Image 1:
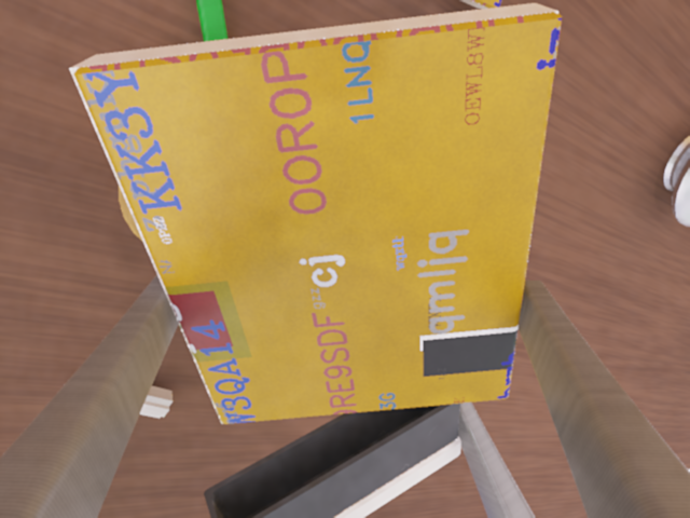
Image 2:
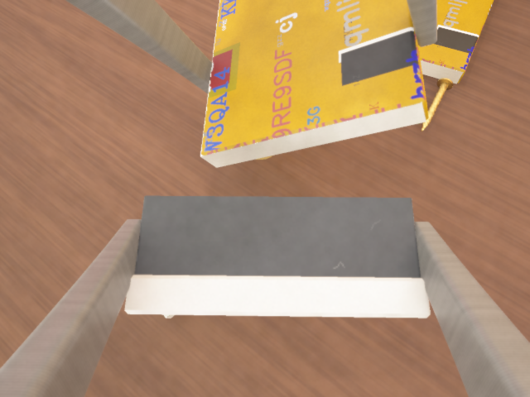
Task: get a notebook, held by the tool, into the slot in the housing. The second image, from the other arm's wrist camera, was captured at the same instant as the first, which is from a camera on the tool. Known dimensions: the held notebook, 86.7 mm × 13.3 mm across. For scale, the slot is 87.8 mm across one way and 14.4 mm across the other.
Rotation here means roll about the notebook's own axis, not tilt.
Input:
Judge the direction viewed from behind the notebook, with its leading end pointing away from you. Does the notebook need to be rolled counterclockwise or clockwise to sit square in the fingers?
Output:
clockwise
